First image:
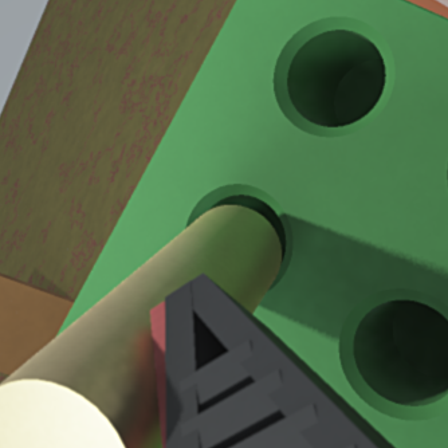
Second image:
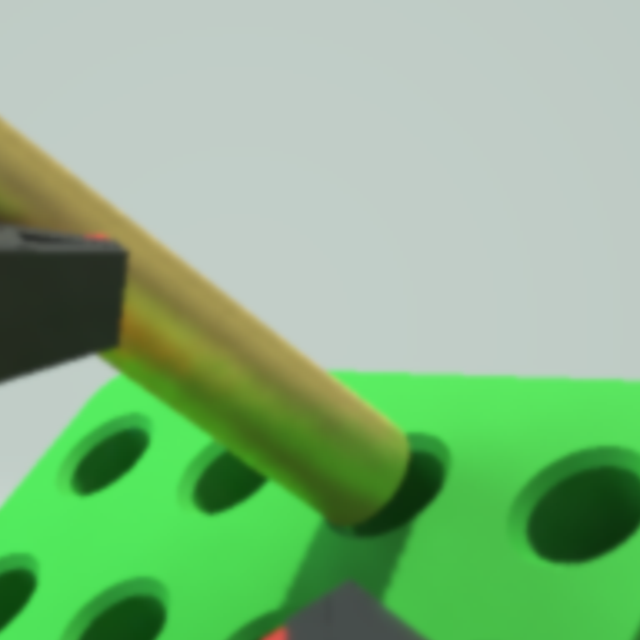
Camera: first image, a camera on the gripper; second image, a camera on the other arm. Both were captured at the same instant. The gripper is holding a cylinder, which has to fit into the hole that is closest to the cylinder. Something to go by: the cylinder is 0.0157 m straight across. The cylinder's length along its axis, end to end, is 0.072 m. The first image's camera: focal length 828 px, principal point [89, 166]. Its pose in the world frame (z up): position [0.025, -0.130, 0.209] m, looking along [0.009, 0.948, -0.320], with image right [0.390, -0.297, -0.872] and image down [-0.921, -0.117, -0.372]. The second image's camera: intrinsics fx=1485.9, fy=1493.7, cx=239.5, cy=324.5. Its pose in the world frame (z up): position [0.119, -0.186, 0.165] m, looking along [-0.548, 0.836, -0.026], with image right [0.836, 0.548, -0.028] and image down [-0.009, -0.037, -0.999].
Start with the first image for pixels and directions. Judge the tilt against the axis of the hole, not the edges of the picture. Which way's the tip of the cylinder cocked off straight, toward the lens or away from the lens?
Away
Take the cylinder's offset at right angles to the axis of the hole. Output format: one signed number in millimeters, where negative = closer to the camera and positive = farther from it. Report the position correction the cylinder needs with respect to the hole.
0.8
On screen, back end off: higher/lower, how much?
Lower, 14°
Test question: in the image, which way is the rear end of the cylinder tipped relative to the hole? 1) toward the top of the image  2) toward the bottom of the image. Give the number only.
2
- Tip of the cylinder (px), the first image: [233, 251]
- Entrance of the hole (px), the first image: [236, 241]
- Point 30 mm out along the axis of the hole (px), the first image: [154, 244]
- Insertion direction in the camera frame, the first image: [0.53, 0.06, 0.84]
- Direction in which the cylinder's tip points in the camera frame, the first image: [0.38, -0.16, 0.91]
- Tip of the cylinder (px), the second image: [363, 473]
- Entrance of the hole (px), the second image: [386, 484]
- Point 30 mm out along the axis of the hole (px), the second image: [279, 322]
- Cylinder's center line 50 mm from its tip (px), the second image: [89, 269]
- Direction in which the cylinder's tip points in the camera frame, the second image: [0.69, 0.53, 0.49]
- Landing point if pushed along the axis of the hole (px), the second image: [375, 492]
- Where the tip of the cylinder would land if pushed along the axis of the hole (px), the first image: [241, 251]
